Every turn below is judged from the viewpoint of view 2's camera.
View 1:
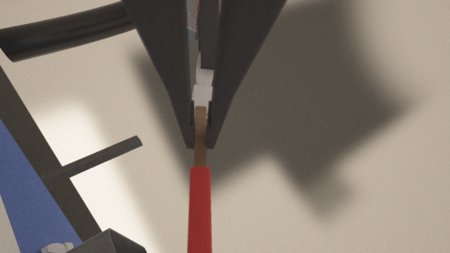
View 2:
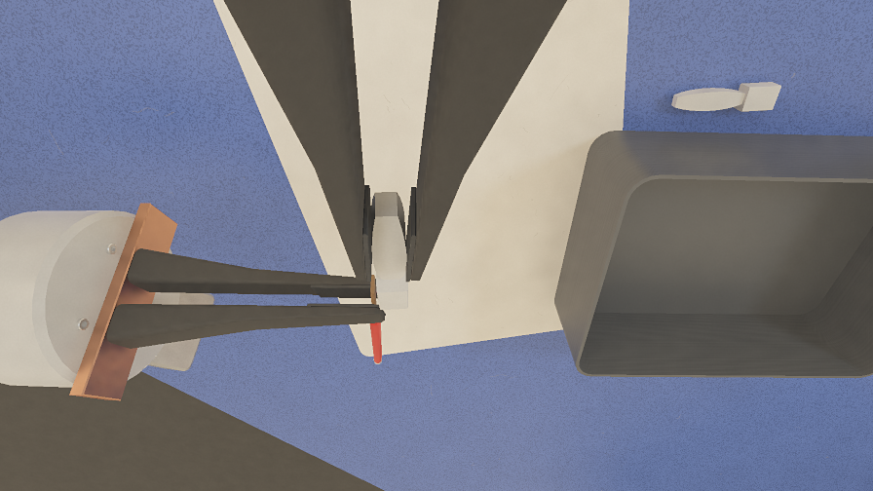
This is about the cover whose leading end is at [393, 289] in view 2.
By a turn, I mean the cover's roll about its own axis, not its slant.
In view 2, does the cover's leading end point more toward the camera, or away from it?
away
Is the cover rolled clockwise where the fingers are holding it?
no
